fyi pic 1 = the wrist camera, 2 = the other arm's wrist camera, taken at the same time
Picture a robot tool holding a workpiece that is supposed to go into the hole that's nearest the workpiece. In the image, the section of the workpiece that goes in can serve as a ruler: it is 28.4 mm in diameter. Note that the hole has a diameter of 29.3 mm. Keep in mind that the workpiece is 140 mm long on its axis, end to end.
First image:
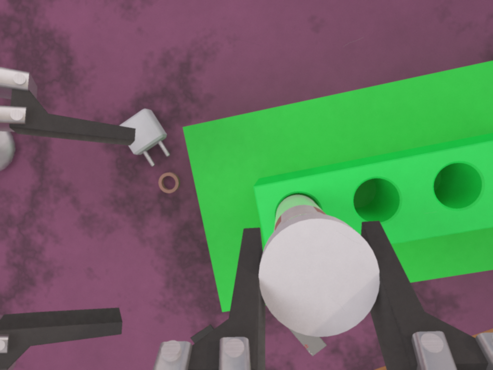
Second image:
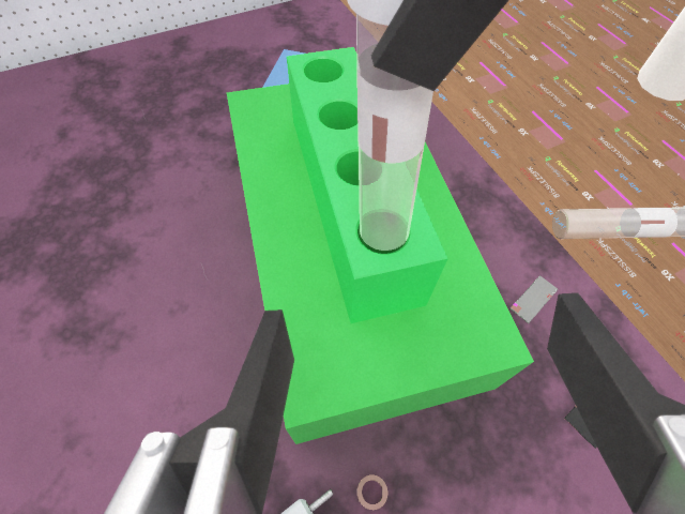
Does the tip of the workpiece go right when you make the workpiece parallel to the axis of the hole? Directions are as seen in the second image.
No
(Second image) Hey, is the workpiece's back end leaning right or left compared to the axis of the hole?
Left
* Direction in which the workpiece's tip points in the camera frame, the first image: [0.09, -0.04, 0.99]
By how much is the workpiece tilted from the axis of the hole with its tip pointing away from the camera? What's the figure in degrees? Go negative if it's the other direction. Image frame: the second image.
+1
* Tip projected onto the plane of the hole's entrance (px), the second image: [384, 232]
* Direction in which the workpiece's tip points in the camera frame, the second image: [0.04, 0.50, 0.86]
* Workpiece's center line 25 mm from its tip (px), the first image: [299, 221]
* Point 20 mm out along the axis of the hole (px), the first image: [300, 221]
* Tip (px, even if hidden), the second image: [384, 230]
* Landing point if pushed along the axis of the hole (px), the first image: [297, 215]
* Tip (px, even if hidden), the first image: [297, 216]
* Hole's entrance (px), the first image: [298, 215]
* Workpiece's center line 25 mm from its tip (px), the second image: [386, 203]
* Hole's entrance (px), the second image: [383, 230]
